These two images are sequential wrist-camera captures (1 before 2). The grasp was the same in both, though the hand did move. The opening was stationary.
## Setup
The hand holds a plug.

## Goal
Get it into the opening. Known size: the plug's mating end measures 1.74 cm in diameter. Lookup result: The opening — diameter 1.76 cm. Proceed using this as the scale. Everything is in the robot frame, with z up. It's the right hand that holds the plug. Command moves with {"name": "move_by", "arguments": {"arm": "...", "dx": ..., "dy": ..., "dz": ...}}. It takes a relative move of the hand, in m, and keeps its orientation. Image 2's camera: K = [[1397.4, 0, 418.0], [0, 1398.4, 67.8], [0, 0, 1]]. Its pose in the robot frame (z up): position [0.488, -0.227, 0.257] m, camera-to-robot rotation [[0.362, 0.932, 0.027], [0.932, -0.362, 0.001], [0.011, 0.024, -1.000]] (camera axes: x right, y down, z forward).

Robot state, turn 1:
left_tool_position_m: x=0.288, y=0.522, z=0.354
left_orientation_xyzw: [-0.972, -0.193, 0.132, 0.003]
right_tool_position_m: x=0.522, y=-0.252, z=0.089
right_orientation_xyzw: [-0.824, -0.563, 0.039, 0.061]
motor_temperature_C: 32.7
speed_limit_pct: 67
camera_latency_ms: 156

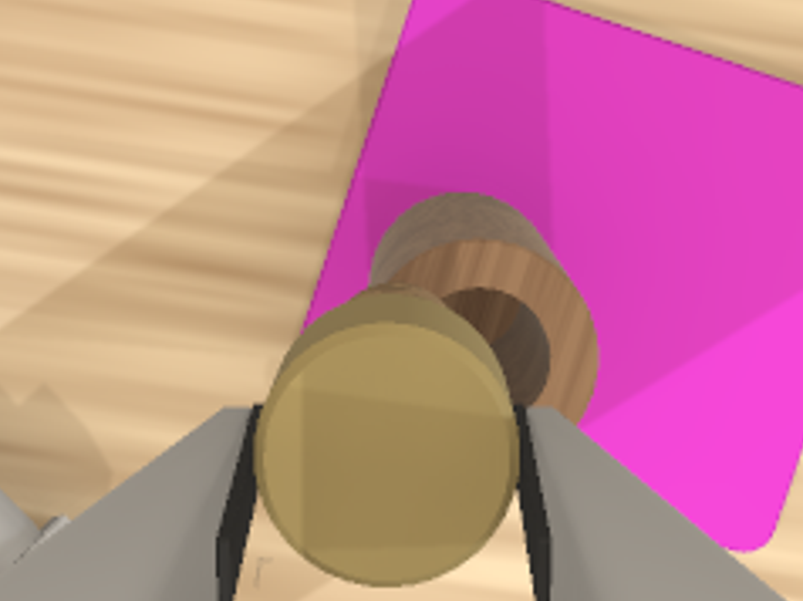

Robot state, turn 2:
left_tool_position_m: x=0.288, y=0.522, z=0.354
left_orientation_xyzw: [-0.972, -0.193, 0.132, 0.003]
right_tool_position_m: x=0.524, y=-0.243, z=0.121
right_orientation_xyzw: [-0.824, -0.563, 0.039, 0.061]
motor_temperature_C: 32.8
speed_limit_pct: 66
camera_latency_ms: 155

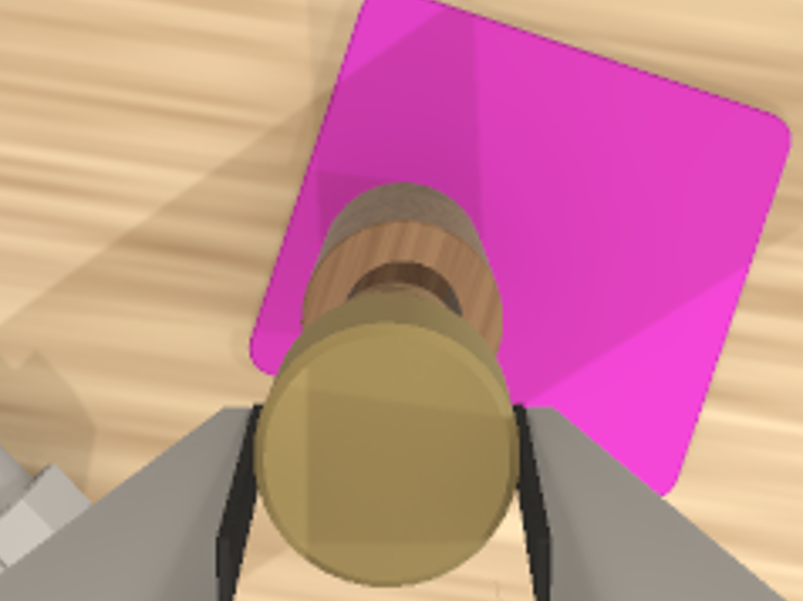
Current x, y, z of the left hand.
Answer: x=0.288, y=0.522, z=0.354
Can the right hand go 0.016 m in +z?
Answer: {"name": "move_by", "arguments": {"arm": "right", "dx": 0.000, "dy": 0.000, "dz": 0.016}}
